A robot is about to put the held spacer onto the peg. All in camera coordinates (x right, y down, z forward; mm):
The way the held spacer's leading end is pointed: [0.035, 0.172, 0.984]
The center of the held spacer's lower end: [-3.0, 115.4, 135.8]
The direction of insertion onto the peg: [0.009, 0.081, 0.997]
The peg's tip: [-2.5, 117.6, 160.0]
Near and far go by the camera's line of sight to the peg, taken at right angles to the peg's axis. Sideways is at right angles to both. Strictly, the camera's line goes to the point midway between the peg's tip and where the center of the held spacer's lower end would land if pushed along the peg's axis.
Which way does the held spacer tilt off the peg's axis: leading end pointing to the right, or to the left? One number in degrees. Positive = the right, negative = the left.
2

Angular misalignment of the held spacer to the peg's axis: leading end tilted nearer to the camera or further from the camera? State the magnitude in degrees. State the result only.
5° further

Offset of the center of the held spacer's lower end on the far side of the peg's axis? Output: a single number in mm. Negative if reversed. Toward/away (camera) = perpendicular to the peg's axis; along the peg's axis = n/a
-0.1
